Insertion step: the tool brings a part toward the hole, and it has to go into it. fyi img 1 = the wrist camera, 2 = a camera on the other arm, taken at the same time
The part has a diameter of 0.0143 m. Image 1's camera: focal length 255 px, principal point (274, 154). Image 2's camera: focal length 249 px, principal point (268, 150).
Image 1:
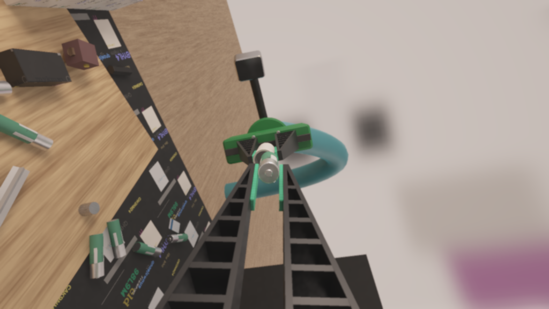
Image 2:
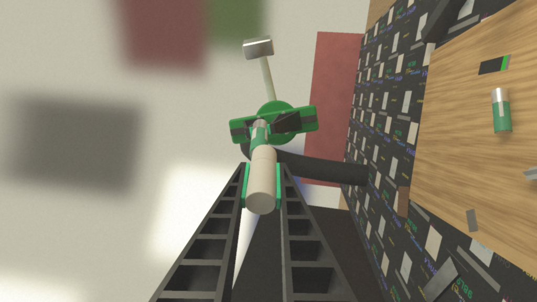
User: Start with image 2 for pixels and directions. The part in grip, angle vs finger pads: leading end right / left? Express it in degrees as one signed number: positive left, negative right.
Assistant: -1.6
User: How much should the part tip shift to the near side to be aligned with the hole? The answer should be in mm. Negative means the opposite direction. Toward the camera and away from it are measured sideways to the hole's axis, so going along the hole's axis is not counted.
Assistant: 1
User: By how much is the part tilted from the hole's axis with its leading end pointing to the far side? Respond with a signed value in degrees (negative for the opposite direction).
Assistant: -0.5
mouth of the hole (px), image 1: (263, 160)
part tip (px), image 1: (269, 159)
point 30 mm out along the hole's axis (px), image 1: (261, 167)
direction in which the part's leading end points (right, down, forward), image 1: [-0.02, -0.15, 0.99]
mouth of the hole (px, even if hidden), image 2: (264, 154)
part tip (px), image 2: (258, 154)
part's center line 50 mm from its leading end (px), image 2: (260, 125)
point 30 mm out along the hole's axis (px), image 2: (266, 135)
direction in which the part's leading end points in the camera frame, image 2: [-0.01, 0.53, -0.85]
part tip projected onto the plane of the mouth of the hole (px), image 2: (258, 155)
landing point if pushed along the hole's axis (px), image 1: (269, 159)
